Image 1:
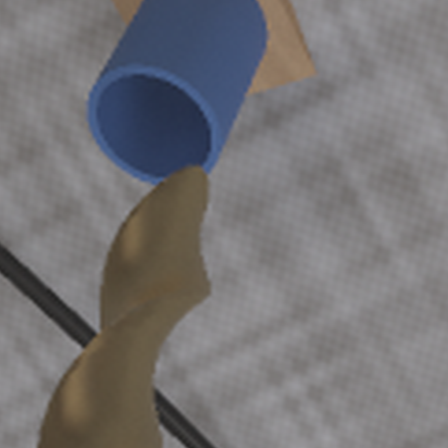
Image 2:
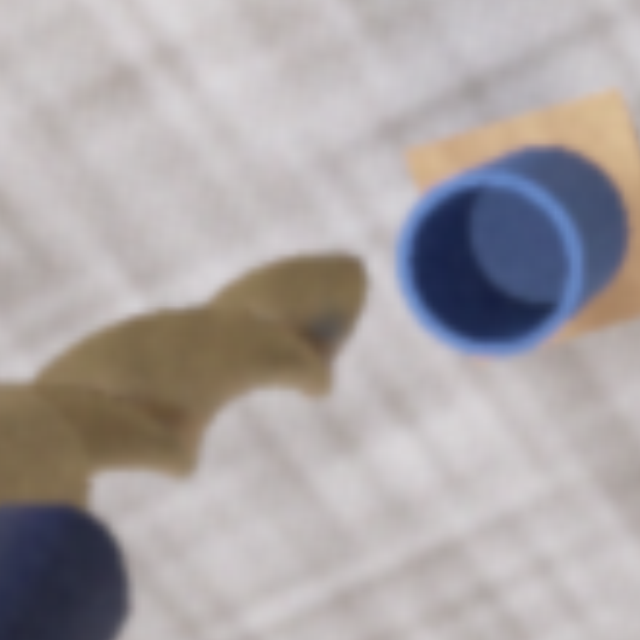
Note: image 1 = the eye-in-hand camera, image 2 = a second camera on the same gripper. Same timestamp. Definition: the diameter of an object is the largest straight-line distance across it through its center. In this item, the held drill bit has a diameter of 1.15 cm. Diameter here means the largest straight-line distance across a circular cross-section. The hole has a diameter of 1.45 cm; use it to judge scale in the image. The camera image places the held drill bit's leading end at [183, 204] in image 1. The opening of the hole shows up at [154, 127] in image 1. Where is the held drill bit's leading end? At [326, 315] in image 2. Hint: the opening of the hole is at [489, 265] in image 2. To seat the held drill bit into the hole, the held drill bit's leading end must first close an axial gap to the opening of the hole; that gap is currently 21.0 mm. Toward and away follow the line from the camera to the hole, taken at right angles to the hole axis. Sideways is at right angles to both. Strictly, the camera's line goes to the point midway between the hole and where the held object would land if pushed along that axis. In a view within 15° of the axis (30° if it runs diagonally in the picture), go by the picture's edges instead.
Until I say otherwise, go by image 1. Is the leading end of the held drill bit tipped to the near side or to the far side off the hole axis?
far side

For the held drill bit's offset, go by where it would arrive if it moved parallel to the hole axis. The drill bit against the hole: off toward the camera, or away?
toward the camera

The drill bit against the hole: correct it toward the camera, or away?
away

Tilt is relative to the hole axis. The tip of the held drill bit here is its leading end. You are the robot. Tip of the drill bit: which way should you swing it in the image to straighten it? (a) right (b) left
a

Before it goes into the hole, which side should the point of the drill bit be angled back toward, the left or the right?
It should be angled back toward the right.
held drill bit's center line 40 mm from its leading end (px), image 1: [112, 409]
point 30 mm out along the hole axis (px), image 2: [414, 313]
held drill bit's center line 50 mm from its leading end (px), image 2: [72, 438]
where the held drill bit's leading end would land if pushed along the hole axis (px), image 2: [387, 281]
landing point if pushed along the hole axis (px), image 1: [222, 117]
